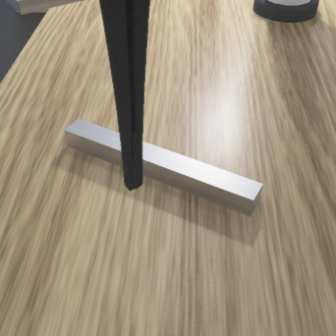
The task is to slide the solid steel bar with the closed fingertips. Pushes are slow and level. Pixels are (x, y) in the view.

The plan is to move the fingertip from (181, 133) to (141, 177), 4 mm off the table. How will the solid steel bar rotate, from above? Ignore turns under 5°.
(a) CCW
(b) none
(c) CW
a
